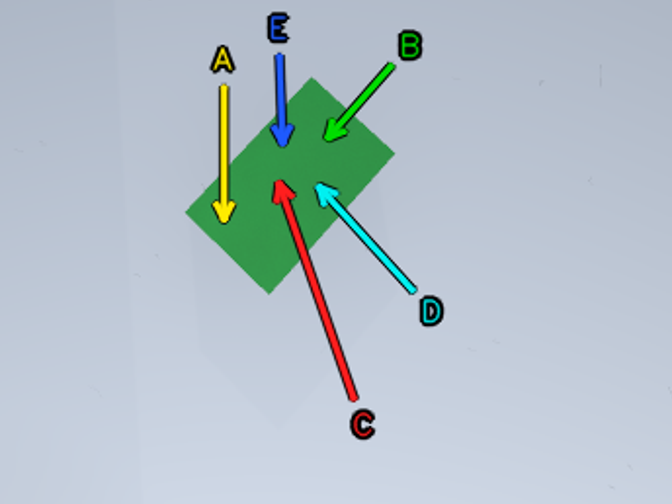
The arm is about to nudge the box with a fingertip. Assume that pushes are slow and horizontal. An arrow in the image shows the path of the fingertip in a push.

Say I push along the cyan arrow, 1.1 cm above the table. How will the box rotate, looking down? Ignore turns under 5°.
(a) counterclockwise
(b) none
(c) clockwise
a
